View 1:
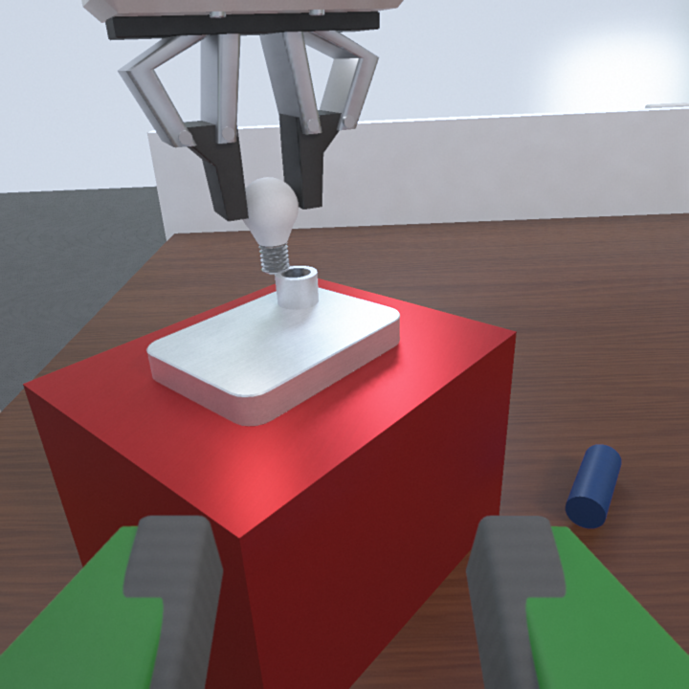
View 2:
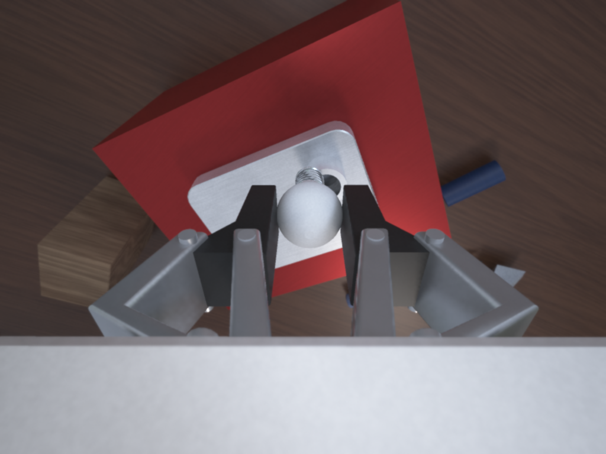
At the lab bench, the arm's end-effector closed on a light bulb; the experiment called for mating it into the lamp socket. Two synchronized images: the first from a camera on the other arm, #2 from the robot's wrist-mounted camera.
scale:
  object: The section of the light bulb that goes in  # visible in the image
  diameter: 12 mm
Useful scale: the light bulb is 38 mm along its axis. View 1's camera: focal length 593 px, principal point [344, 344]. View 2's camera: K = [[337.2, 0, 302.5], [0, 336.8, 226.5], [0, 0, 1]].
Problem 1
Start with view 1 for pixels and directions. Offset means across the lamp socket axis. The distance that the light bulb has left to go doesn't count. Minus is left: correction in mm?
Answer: 8.3 mm
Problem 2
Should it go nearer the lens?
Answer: Yes
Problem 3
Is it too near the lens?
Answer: No
